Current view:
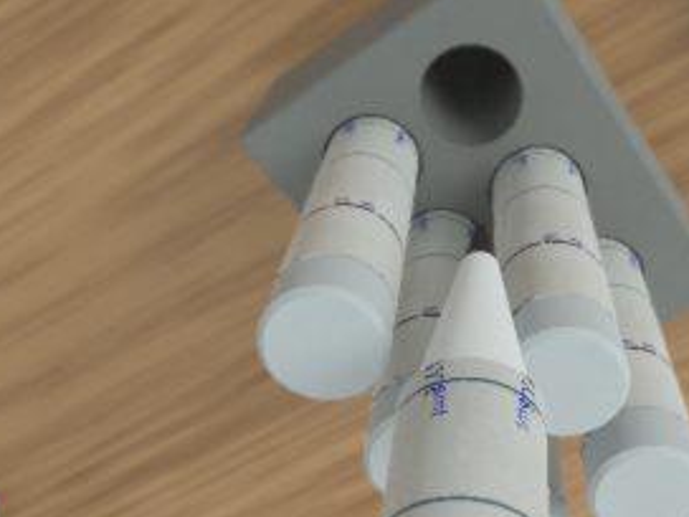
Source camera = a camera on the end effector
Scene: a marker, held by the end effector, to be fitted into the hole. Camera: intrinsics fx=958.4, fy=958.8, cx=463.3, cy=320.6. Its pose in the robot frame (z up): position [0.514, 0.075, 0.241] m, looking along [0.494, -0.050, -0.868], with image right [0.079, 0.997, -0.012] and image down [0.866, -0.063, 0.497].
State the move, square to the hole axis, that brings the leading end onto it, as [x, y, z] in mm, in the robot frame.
[-6.8, -1.4, 0.0]
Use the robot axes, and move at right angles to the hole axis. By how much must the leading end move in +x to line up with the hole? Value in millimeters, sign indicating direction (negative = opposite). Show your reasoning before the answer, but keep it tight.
Move right ≈ -1.9 mm, along [0.08, 1.00, 0.00]
Move away from the camera ≈ -6.6 mm, along [1.00, -0.08, 0.00]
x: -1.9 × 0.08 + -6.6 × 1.0 = -6.8 mm
Answer: -6.8
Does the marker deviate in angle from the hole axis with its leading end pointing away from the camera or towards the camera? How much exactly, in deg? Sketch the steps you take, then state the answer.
Leading end at [481, 228]
50 mm back along its center line: [467, 472]
If it were straight, that would be at [483, 412]
The difference has a component of 64.4 px away from the camera
At about 6.99 px/mm, that's 64.4 / 6.99 = 9.2 mm
Its tail end leans asin(9.2 / 50) = 11° that way, so its leading end points towards the camera
Answer: Towards, 11°
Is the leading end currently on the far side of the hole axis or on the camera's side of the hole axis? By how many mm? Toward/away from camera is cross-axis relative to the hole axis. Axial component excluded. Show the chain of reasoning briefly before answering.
Leading end at [481, 228], hole at [471, 96]
Gap along the axis ≈ 48.5 mm
Pushed straight in, it lands at [480, 129]
Its miss has a component of 32.4 px away from the camera
Scale that way ≈ 4.89 px/mm
Offset = 32.4 / 4.89 = 6.6 mm
Answer: Far side, 6.6 mm
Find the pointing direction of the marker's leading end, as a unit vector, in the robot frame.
[-0.18, 0.05, -0.98]
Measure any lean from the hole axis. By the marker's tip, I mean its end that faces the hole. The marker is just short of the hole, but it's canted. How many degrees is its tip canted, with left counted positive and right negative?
-2°
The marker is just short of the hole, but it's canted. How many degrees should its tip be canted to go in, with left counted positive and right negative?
+2°
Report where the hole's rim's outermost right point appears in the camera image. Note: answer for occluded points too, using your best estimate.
[523, 96]
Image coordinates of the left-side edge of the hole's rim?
[419, 96]
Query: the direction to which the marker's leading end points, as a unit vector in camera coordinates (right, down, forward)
[0.05, -0.65, 0.76]
